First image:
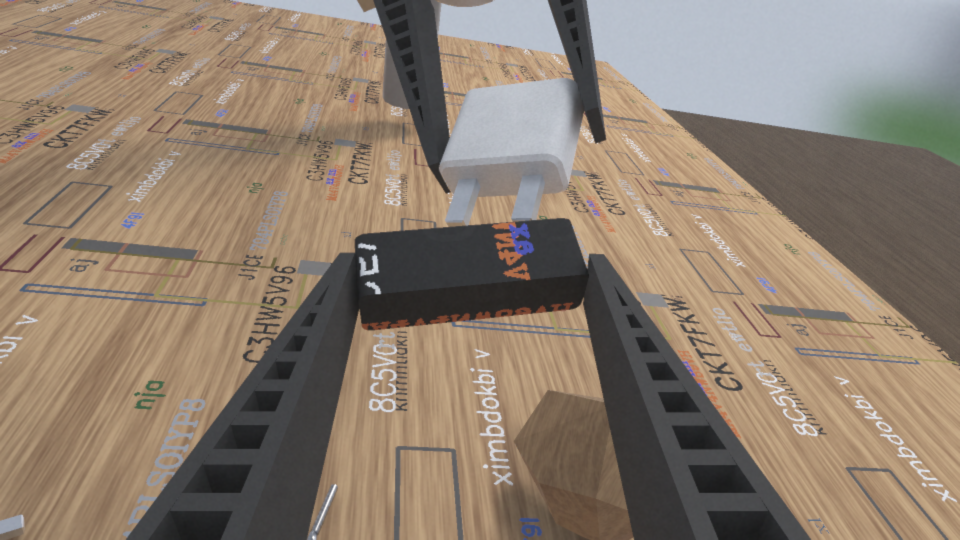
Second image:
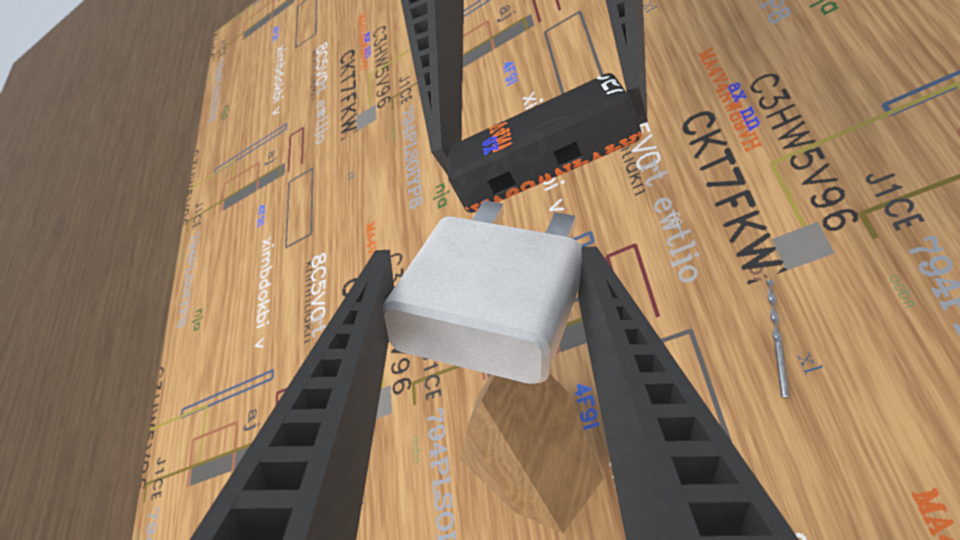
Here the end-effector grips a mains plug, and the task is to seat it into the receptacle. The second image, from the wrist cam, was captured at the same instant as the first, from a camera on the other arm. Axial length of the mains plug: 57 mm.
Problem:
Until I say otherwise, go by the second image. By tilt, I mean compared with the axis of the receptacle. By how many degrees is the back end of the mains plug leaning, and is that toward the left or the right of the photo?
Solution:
23°, toward the left.
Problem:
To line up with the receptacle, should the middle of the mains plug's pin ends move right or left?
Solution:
right
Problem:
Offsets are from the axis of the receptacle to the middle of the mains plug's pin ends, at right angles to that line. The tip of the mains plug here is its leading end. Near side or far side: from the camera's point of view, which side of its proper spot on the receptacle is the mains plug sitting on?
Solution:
Far side
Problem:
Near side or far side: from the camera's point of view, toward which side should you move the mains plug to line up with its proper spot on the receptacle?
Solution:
Near side
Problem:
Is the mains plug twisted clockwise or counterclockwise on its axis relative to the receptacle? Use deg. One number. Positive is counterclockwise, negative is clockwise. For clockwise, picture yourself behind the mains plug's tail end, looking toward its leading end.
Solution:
-23
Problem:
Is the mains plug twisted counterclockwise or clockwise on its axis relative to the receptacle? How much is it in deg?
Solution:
clockwise, 23 degrees
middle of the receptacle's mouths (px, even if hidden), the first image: (477, 243)
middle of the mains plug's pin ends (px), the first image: (488, 224)
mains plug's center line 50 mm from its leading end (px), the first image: (520, 114)
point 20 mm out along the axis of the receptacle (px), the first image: (466, 192)
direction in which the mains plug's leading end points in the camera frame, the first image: [-0.23, 0.81, -0.54]
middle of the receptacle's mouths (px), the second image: (534, 169)
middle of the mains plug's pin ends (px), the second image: (529, 212)
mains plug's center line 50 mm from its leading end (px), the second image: (471, 326)
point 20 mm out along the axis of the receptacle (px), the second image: (543, 200)
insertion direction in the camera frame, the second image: [-0.06, -0.58, 0.81]
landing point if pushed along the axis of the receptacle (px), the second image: (524, 193)
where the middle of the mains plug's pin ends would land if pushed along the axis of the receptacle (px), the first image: (495, 255)
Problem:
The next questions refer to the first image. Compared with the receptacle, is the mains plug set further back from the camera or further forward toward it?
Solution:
Further back
